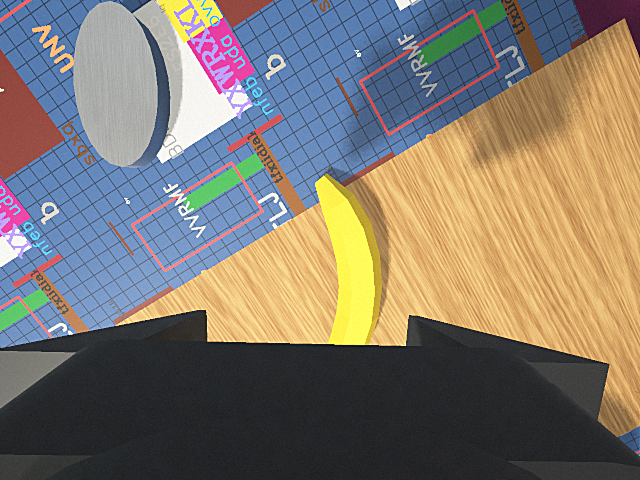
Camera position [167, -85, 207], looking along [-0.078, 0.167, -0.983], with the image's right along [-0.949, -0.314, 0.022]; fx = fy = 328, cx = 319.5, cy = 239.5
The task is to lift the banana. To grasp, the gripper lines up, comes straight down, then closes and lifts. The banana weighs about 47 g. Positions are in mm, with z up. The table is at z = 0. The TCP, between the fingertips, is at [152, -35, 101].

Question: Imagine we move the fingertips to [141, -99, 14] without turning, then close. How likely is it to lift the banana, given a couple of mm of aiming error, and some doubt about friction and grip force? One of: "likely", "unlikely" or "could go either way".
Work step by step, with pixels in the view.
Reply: Open fingertips: [302, 168] and [421, 172]
Their height above the table: 14 mm
Way in: clear.
Between the pads: nothing. They close 3 mm short of it.
Answer: unlikely

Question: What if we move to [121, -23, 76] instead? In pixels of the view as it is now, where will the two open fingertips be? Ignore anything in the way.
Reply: [289, 347] and [447, 351]

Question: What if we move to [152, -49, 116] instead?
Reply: [203, 311] and [436, 317]

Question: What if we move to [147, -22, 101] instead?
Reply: [211, 367] and [406, 371]

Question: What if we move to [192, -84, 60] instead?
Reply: [178, 160] and [336, 166]

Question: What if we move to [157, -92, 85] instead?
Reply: [249, 166] and [438, 174]

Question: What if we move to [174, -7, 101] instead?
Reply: [126, 383] and [322, 387]

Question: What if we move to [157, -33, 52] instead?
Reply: [228, 285] and [368, 289]
